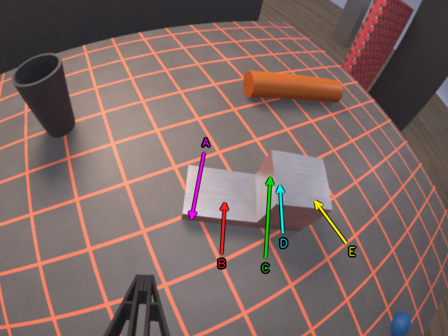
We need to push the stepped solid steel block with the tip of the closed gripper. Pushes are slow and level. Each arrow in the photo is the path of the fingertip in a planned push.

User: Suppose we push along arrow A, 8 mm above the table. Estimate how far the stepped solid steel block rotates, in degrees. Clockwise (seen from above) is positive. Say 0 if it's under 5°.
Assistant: -39
